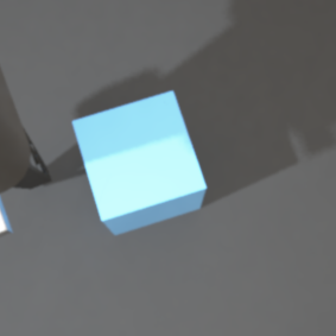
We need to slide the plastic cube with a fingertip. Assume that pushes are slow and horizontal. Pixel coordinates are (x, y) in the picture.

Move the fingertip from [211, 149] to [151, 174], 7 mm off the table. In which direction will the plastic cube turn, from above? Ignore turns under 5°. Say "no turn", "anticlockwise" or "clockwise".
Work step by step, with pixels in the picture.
In the picture, it goes mostly left.
The center of mass is at [141, 168]. Projected to the push's height, it's at [143, 177].
The push's line passes through the center of mass.
Pushing left, through the center of mass, slides it with almost no turn.
Answer: no turn
